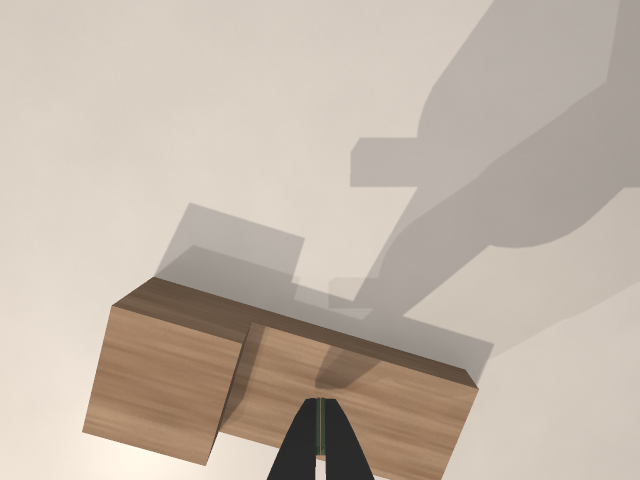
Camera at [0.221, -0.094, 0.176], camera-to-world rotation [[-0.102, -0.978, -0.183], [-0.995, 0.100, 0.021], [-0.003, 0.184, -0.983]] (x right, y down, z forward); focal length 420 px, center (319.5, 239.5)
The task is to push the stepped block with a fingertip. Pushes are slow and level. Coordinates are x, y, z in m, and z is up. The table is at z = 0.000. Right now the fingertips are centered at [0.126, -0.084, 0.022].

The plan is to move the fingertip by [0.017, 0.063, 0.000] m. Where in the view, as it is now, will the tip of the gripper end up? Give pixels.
[159, 378]

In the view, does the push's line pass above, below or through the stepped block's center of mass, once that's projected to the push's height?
Through it

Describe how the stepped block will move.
It slides along with almost no turn.
